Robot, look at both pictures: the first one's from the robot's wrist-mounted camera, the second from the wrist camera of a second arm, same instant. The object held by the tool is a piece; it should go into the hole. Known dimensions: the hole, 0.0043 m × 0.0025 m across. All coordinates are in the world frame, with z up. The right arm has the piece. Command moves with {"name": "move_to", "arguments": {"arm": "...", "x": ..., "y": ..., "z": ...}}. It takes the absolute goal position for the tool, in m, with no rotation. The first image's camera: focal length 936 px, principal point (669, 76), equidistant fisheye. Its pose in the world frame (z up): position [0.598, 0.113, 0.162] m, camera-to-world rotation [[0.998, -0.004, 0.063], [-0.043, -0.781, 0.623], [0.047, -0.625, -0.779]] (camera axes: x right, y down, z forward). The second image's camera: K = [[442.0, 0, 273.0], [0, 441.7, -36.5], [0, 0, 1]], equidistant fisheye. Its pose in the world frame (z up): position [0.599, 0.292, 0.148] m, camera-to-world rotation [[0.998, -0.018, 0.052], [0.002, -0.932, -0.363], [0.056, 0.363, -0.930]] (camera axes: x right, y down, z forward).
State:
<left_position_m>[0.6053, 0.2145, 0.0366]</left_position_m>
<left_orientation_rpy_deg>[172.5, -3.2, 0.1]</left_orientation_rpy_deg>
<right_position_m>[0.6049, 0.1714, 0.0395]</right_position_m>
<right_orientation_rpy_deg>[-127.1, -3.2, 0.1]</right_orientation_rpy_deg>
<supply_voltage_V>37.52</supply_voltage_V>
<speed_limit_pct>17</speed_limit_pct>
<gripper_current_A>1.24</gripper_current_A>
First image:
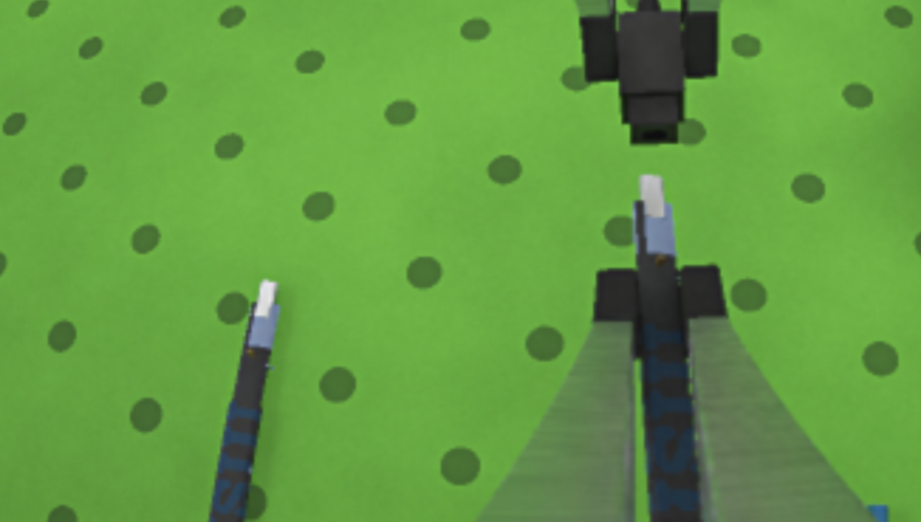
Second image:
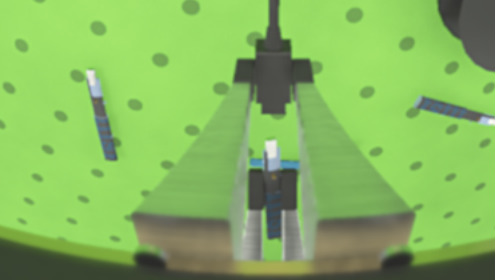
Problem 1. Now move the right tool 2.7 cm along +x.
{"name": "move_to", "arguments": {"arm": "right", "x": 0.6319, "y": 0.1714, "z": 0.0395}}

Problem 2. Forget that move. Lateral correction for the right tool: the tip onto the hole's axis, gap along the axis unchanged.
{"name": "move_to", "arguments": {"arm": "right", "x": 0.6059, "y": 0.1713, "z": 0.0369}}
